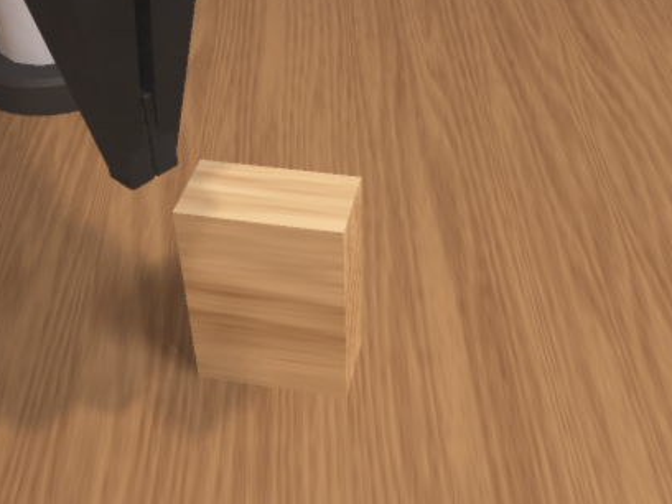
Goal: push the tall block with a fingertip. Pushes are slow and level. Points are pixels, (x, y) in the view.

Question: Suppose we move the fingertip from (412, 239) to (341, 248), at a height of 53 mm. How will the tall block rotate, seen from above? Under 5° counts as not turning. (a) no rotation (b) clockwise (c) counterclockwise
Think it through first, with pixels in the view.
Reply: In the view, it goes mostly left.
The center of mass is at (275, 282). Projected to the push's height, it's at (273, 255).
The push's line passes through the center of mass.
Pushing left, through the center of mass, slides it with almost no turn.
Answer: a
